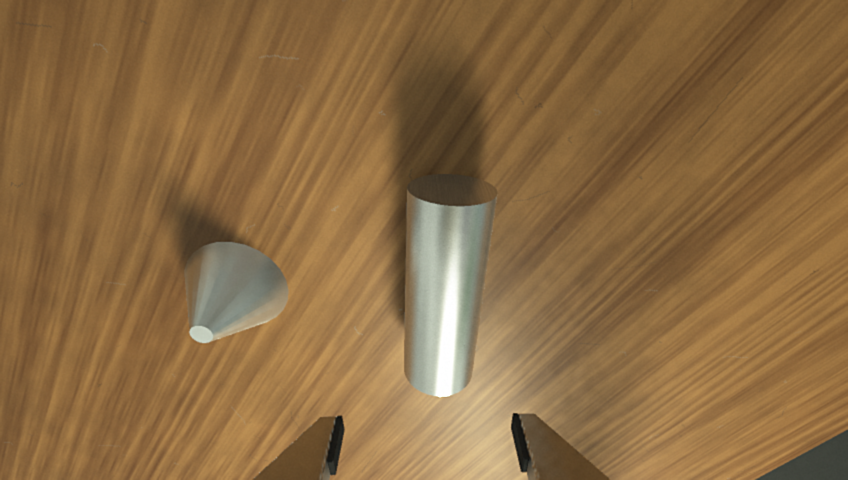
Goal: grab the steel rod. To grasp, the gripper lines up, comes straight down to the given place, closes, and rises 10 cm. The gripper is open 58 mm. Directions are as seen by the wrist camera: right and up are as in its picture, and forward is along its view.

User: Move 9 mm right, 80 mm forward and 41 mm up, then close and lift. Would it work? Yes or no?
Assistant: Yes

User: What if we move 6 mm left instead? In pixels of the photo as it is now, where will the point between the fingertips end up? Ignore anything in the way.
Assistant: [411, 420]

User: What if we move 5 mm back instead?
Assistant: [427, 428]

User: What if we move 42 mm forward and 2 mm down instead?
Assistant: [426, 380]

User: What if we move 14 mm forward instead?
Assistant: [427, 403]

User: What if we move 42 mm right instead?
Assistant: [548, 420]

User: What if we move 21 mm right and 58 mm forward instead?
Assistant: [469, 365]
